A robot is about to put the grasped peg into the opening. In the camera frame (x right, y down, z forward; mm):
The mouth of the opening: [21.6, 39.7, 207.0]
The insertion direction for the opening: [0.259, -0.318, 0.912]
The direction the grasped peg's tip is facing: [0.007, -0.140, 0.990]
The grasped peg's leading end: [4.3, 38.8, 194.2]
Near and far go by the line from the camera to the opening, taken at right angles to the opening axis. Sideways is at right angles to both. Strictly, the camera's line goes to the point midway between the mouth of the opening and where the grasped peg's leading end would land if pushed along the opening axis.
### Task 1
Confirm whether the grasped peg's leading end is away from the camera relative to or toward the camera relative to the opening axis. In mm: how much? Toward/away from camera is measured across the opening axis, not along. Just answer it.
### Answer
toward, 0.6 mm

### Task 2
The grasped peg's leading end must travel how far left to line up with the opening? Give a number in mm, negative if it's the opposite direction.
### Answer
-14.6

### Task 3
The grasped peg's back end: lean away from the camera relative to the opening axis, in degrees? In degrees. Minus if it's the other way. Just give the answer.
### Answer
-15.3

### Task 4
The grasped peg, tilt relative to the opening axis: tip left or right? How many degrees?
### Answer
left, 10.1°
